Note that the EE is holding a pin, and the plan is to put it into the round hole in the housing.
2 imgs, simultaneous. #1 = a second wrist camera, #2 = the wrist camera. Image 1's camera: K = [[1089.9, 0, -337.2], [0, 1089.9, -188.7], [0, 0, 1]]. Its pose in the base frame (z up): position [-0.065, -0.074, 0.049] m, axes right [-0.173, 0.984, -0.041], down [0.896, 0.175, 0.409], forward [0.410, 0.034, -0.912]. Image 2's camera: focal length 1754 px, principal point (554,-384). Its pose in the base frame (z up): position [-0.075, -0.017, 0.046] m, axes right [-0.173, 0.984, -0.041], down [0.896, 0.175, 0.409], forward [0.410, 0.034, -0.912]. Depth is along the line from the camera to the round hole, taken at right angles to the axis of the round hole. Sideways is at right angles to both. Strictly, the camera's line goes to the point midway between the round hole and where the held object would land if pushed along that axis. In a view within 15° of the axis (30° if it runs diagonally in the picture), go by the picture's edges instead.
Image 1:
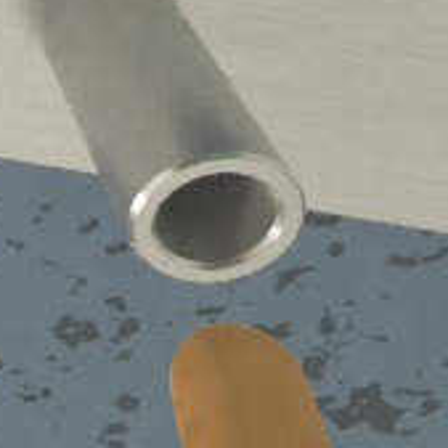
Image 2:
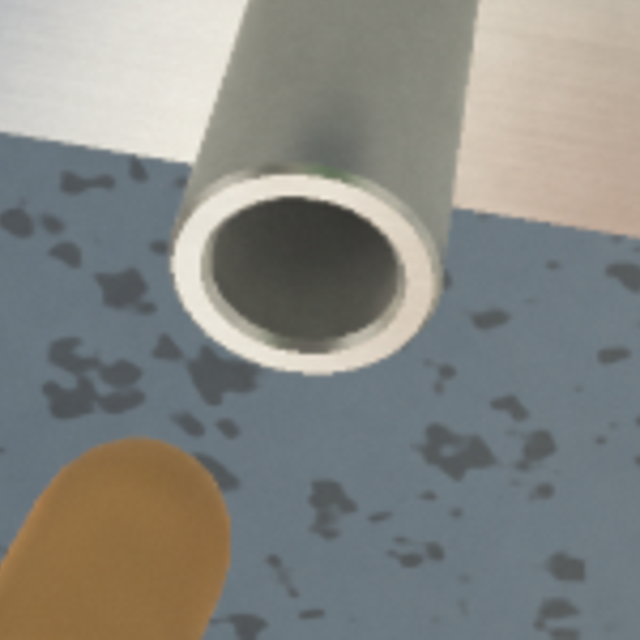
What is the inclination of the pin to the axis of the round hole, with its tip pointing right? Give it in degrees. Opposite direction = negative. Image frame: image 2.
10.2
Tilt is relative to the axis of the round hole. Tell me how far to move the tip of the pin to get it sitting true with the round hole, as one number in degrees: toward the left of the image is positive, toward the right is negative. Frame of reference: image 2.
10.2°
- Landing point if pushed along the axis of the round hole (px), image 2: (223,278)
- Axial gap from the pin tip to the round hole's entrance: 11.1 mm
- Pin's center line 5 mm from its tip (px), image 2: (119,566)
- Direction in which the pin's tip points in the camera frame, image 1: [0.22, -0.40, 0.89]
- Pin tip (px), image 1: (225,340)
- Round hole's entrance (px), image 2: (303,277)
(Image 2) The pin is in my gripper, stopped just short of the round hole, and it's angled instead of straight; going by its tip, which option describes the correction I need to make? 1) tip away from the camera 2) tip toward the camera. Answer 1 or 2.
1
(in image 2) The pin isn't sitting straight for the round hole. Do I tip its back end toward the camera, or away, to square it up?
Toward
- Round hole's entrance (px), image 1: (217,222)
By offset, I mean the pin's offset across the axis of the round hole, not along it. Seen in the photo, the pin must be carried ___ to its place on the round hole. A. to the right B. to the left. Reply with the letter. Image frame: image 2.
A
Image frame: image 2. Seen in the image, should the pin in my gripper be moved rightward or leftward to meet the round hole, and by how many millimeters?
Rightward, 3.9 mm
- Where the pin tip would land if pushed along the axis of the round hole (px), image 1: (166,223)
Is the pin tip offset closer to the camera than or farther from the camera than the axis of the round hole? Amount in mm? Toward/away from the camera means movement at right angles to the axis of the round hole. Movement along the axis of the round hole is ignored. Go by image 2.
Farther, 1.3 mm
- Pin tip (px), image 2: (169,467)
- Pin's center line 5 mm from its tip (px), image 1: (242,402)
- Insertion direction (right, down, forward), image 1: [0.04, -0.41, 0.91]
